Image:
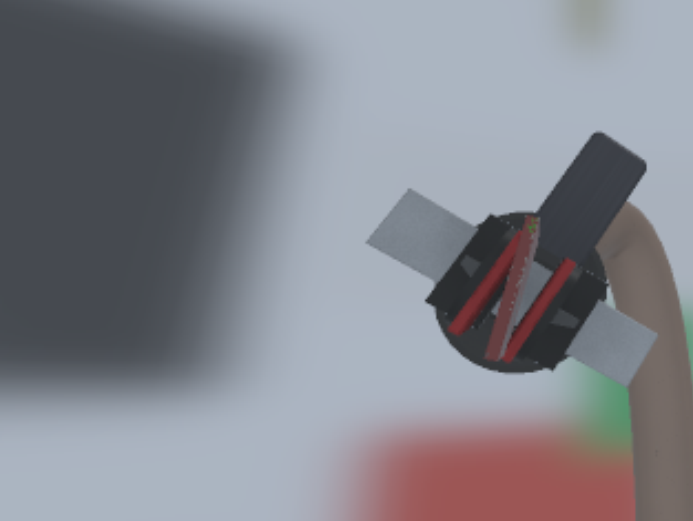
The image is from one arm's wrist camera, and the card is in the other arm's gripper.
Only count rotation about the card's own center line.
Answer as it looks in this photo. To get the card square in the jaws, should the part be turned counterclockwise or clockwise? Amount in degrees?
19° clockwise
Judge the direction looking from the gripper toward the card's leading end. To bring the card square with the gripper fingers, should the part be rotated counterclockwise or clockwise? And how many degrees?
19° counterclockwise
